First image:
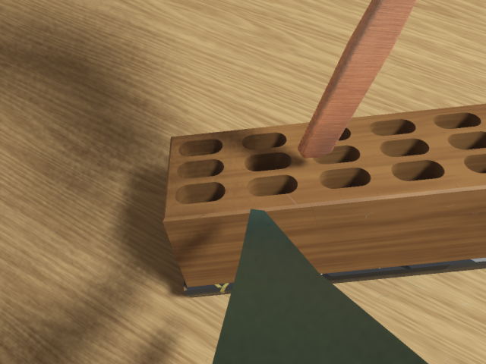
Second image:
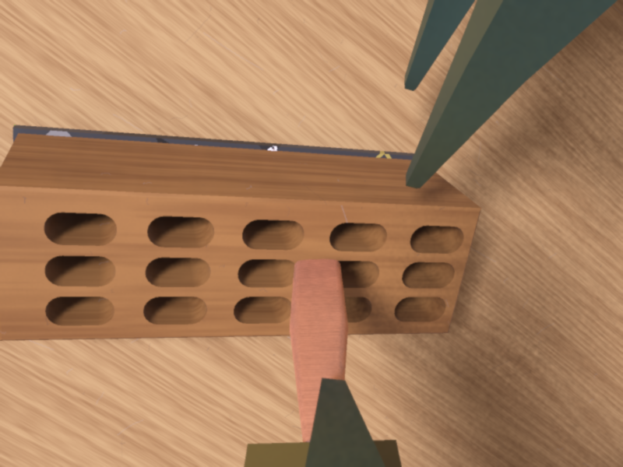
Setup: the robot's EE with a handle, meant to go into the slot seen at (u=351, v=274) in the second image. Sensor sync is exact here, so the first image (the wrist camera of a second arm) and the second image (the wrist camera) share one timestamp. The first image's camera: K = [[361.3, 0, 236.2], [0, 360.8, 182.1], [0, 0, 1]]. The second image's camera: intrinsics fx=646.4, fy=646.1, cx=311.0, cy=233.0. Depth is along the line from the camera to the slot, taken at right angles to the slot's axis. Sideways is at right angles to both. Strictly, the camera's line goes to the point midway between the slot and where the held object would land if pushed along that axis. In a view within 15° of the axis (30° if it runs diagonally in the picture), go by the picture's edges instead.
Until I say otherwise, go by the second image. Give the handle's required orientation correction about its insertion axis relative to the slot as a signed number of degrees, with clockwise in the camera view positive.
9°

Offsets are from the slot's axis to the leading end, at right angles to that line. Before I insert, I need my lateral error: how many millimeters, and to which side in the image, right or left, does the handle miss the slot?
8.9 mm, left

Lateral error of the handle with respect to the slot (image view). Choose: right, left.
Left

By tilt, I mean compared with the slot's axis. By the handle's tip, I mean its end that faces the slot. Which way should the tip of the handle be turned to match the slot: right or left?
Left

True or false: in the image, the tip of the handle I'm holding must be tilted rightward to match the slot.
False

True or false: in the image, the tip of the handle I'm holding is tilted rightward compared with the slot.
True

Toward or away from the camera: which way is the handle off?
Toward the camera

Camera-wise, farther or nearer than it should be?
Nearer

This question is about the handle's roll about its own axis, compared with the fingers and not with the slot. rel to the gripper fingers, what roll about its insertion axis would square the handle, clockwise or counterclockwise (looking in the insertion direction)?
clockwise

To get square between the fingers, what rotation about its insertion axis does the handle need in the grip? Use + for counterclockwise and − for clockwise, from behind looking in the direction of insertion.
-9°

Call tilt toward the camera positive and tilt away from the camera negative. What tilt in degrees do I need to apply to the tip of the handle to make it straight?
+15°

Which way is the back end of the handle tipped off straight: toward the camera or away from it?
The back end is tipped toward the camera.

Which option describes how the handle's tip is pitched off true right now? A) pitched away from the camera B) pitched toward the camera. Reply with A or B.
A
